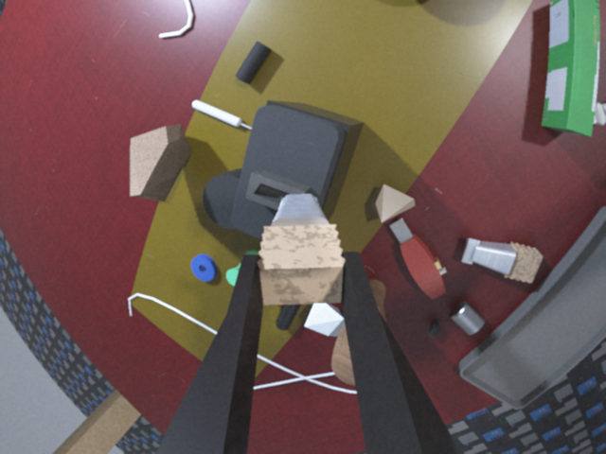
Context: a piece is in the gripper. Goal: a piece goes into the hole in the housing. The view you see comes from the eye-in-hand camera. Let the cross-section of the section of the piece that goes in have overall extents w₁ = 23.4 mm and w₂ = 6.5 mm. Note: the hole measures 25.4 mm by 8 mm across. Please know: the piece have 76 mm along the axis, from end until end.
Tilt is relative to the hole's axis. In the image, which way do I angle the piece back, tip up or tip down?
Tip down
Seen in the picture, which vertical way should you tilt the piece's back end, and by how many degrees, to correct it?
Up, 6°
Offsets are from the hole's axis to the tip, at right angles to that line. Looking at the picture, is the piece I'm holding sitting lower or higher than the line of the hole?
lower
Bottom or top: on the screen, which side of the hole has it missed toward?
bottom
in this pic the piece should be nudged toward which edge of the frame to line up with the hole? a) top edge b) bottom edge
a
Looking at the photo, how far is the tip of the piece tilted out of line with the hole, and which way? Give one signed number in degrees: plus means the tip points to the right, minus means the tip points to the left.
-17°
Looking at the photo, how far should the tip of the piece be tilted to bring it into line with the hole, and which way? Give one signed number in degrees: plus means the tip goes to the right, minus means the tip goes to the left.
17°
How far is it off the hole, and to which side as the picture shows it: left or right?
16.5 mm to the right
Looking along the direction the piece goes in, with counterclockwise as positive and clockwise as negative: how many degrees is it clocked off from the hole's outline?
17°
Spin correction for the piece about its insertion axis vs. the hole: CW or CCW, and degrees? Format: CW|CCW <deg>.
CW 17
